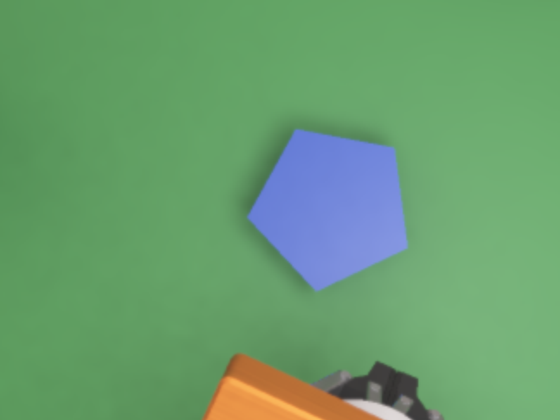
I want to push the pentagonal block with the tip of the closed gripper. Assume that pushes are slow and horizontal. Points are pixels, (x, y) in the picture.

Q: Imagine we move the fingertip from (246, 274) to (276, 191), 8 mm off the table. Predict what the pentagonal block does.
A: It slides, and turns clockwise by about 20° (seen from above).
